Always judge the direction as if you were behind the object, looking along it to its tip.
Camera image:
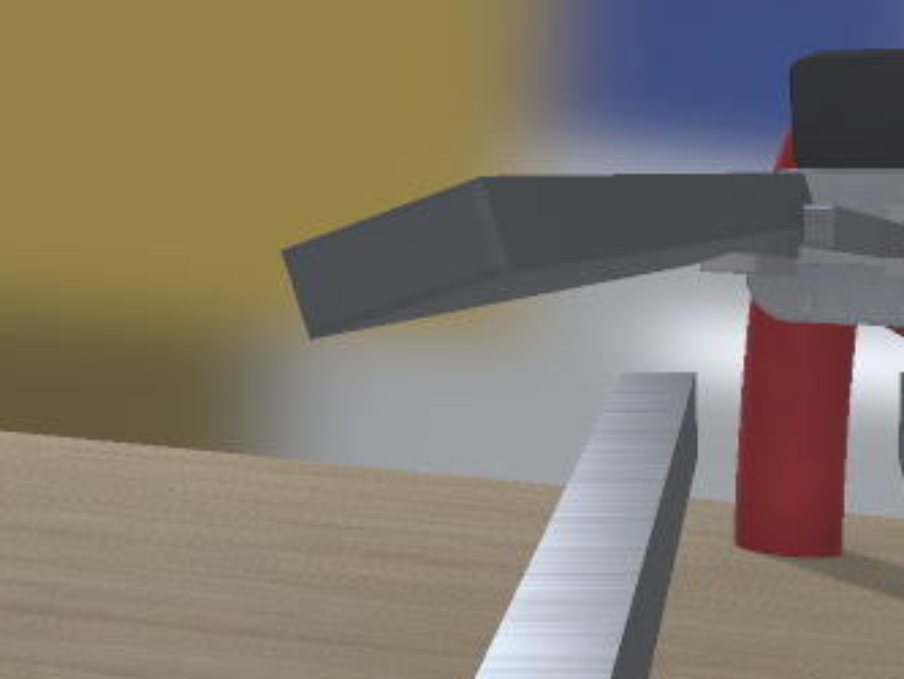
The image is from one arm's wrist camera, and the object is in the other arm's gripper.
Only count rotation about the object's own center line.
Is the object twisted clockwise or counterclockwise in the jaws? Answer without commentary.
clockwise
